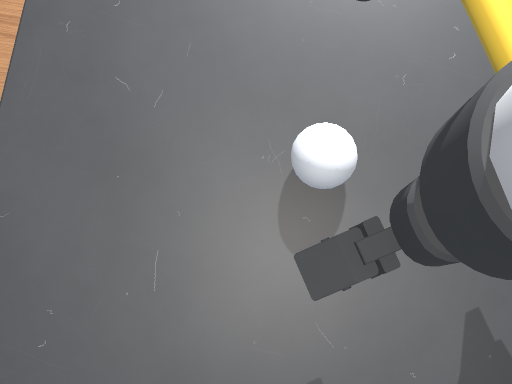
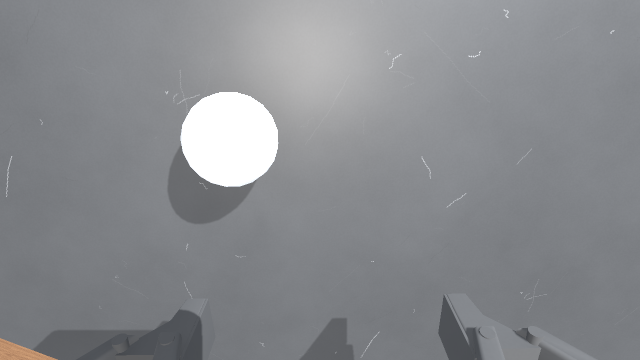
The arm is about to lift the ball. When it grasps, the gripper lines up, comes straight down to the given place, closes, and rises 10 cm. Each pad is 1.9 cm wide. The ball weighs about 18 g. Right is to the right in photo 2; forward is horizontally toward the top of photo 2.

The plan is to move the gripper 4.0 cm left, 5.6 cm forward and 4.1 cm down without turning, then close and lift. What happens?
It's held firmly, and lifts cleanly.

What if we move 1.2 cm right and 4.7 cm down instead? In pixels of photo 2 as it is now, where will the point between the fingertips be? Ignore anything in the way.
[348, 246]
